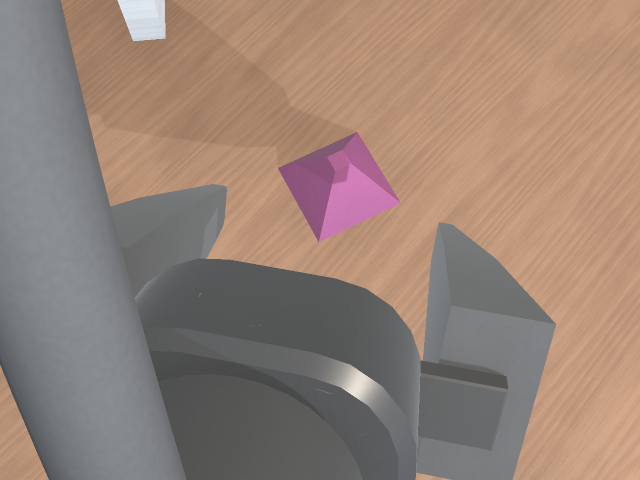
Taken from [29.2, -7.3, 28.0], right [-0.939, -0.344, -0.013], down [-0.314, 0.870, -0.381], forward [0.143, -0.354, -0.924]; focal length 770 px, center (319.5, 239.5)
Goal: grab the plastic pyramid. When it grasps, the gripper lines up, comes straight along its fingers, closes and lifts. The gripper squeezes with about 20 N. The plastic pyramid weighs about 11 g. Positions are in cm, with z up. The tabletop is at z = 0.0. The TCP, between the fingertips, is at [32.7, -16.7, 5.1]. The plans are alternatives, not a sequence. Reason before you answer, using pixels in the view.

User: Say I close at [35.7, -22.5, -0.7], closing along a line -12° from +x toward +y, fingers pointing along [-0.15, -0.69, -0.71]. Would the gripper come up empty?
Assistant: Open fingertips: [240, 102] and [377, 177]
Their height above the table: -0.7 cm
Way in: a finger hits the plastic pyramid at [349, 203].
Answer: Yes

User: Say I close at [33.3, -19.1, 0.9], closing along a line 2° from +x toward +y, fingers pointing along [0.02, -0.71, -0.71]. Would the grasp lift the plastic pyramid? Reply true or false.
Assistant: Open fingertips: [251, 184] and [421, 234]
Their height above the table: 0.9 cm
Way in: clear.
The fingers overlap it by 0.2 cm from their tips.
They meet a corner or a slope.
That's too steep for friction to hold.
Answer: false

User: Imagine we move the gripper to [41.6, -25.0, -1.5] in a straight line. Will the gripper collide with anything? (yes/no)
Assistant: Path of the gripper's tip: [329, 222] to [207, 63]
Height above the table: 5.1 cm to -1.5 cm
After 5.9 cm, a finger hits the plastic pyramid at [354, 165].
Answer: yes
